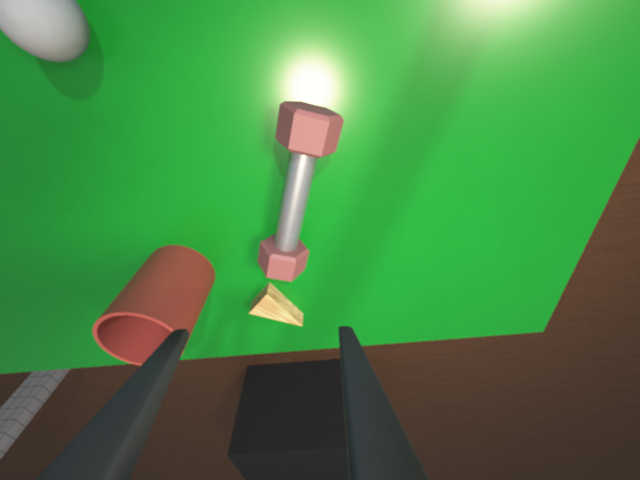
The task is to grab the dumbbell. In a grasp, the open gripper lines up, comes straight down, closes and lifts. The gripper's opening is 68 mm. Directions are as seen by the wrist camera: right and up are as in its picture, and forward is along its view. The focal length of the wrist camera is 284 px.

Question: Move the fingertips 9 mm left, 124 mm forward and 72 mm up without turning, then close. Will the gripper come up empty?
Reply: Yes
